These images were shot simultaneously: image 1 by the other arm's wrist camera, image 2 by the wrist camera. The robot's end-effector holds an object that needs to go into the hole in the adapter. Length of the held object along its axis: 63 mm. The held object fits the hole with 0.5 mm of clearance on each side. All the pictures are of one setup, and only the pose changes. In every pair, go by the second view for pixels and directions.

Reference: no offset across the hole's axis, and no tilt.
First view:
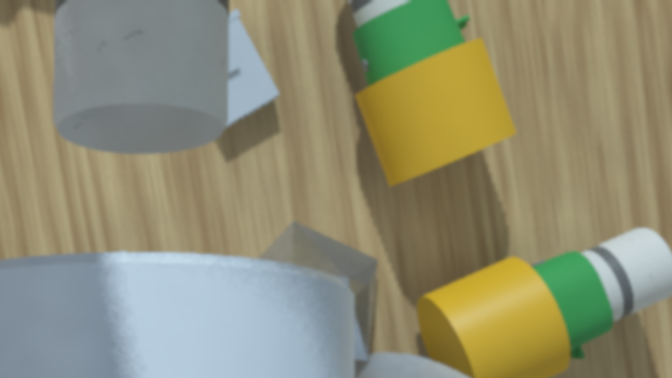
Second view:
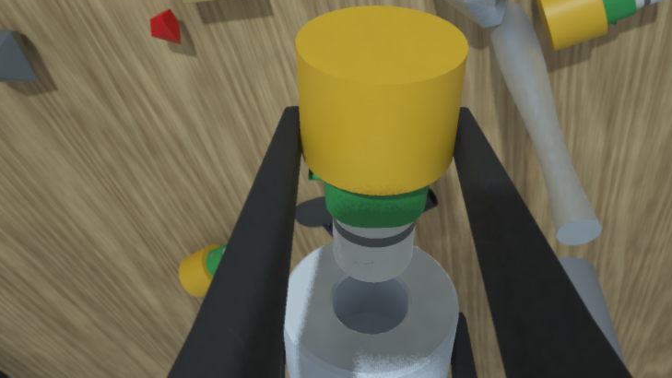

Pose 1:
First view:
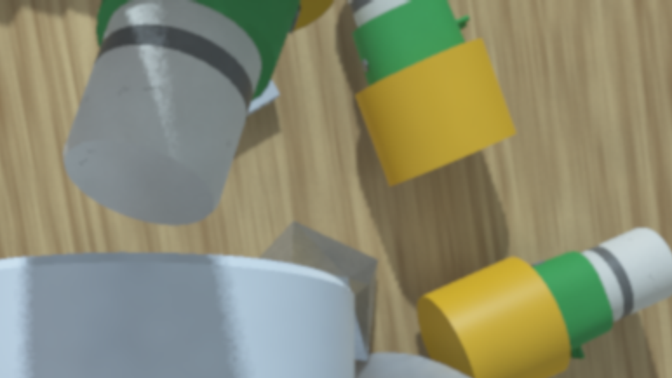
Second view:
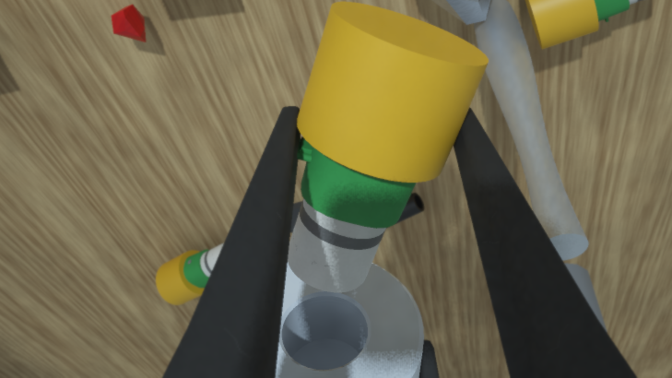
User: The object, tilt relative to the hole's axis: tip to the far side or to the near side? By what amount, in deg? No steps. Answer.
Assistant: 11° to the near side
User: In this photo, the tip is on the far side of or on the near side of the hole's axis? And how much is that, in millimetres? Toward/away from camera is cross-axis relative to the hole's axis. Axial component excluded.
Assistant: 8.2 mm to the far side
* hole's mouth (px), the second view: [324, 328]
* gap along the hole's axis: 14.8 mm

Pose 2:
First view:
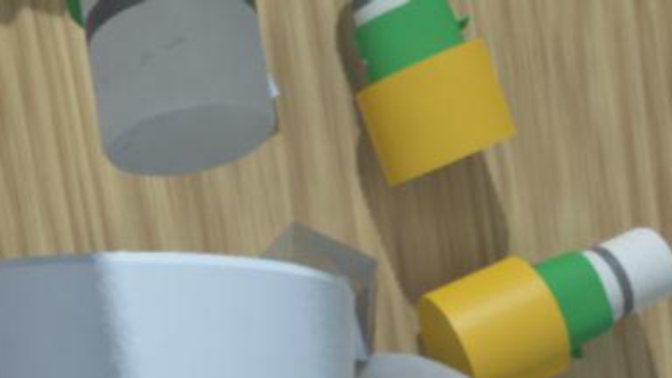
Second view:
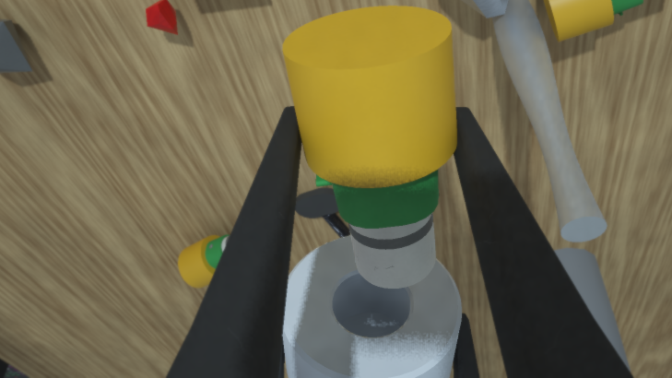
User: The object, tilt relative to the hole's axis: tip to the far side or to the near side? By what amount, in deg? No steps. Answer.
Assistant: 6° to the near side
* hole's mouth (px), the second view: [371, 301]
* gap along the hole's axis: 17.8 mm

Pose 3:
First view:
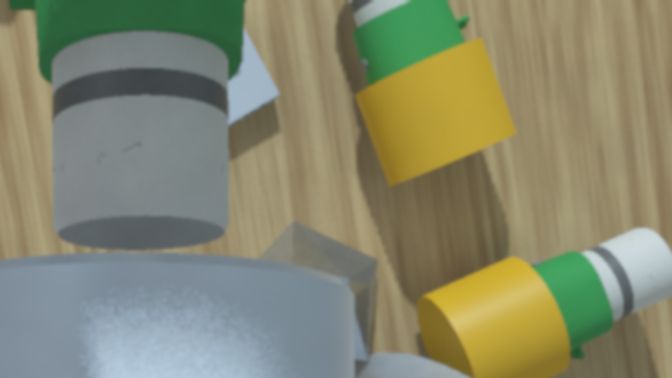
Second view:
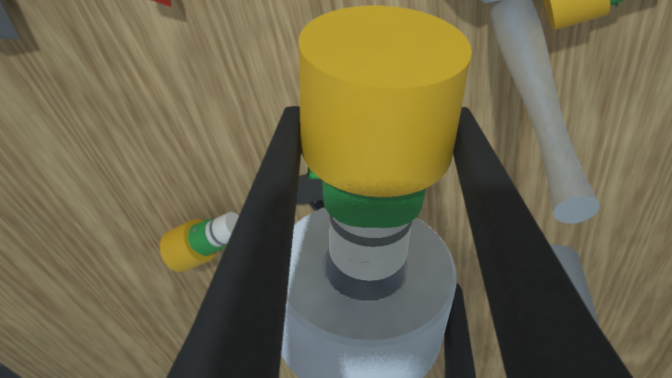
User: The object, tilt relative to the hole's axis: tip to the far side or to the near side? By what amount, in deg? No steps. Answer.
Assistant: 0°
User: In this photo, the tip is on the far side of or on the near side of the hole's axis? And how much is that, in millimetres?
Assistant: 0.4 mm to the near side
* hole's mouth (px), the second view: [365, 265]
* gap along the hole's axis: 6.6 mm
